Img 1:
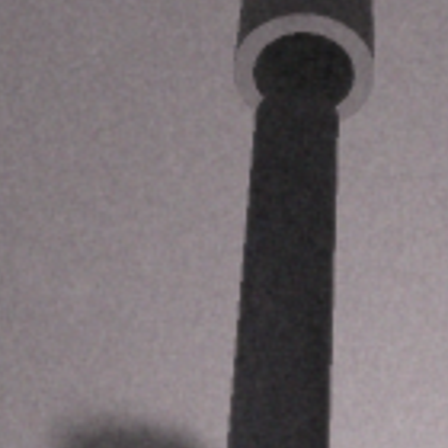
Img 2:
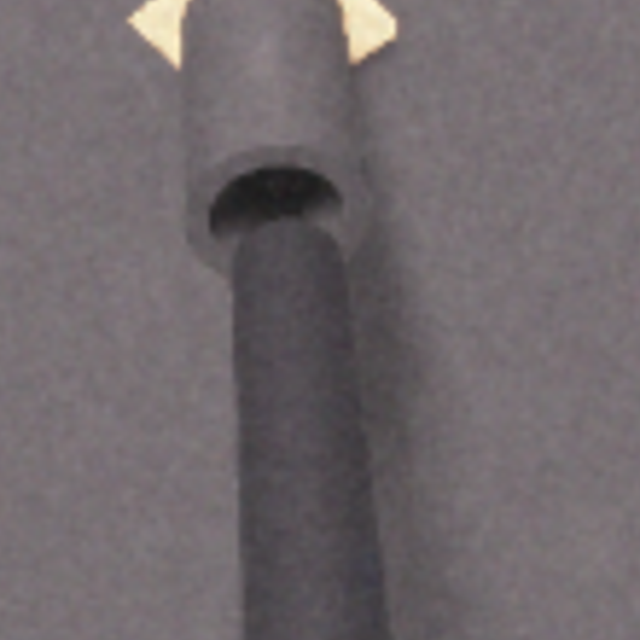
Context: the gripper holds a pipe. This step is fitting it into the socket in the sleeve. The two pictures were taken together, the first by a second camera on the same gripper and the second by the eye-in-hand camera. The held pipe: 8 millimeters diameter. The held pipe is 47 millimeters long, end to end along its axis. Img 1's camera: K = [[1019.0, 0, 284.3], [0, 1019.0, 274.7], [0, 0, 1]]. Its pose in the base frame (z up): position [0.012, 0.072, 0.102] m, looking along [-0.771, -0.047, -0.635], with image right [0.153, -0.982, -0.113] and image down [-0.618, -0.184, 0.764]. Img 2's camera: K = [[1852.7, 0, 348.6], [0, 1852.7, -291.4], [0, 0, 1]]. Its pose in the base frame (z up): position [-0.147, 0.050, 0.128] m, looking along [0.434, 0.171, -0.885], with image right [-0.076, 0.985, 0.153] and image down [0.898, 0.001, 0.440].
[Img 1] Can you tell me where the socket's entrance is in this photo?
(303, 75)
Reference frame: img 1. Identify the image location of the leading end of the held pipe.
(296, 116)
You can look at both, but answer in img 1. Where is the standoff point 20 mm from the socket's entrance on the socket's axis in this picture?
(296, 217)
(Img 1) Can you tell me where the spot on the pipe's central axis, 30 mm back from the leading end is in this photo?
(280, 404)
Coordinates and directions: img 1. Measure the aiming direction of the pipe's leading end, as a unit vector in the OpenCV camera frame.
[0.05, -0.85, 0.53]
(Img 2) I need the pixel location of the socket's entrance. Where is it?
(277, 216)
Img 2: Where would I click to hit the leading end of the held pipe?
(287, 267)
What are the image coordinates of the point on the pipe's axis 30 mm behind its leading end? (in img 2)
(313, 592)
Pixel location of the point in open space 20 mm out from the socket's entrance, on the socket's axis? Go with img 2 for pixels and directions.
(294, 441)
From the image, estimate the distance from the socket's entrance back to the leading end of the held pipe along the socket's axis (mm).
5.7 mm
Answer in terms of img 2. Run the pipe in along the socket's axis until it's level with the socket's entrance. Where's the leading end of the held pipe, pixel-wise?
(282, 209)
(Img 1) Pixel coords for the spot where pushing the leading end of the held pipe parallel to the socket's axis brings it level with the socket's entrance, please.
(299, 80)
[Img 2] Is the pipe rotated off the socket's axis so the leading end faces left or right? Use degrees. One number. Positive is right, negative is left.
0
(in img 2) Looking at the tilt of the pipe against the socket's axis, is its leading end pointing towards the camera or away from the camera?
Away
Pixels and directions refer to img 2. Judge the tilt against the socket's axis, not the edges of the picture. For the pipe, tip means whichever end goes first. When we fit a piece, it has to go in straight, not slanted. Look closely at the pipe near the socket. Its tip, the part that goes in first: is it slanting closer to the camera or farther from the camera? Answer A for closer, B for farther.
B
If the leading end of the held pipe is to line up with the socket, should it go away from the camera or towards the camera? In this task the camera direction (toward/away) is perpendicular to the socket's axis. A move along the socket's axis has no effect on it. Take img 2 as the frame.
Away
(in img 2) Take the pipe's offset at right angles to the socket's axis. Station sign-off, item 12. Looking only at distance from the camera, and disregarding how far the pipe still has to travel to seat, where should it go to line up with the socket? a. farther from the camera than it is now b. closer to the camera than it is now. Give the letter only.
a
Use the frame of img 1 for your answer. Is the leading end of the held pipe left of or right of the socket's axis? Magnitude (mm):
Left, 0.4 mm
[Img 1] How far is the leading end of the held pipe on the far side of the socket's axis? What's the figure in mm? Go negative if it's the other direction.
0.7
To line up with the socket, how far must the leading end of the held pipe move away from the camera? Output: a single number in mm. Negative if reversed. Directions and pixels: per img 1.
-0.7
